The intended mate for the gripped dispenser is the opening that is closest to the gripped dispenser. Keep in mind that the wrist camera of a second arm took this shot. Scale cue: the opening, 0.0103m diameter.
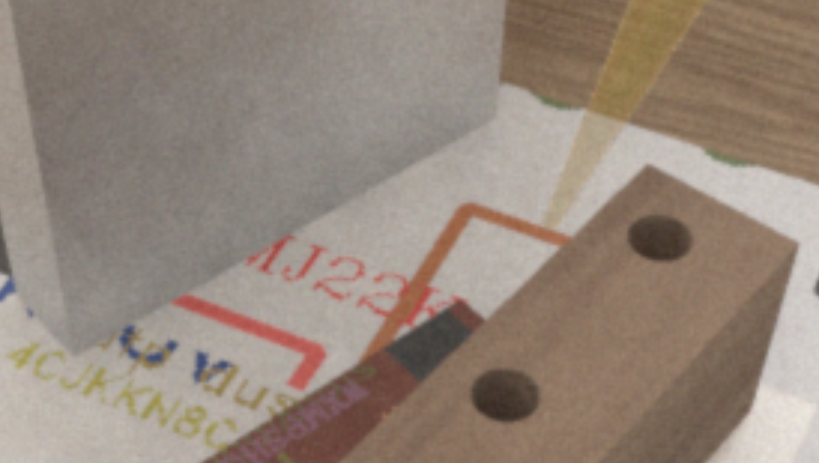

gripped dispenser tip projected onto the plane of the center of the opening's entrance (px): (527, 392)
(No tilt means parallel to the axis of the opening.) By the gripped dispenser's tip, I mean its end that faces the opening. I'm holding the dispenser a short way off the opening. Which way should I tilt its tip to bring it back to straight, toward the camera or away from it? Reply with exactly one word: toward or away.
away
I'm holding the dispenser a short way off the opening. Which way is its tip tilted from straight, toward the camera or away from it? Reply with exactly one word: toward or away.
toward
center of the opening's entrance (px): (505, 395)
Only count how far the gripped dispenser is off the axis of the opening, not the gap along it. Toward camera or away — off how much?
1.0 mm away from the camera.
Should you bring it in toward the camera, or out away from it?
In toward the camera
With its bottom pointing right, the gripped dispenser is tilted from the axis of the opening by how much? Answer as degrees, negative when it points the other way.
-19
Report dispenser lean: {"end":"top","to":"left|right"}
{"end":"top","to":"right"}
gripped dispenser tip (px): (549, 224)
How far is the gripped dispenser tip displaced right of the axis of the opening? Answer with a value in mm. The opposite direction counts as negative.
+3.2
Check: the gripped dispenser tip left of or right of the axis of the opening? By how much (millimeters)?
3.2 mm right
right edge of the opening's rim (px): (540, 399)
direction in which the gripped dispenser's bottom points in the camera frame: [-0.38, 0.77, 0.51]
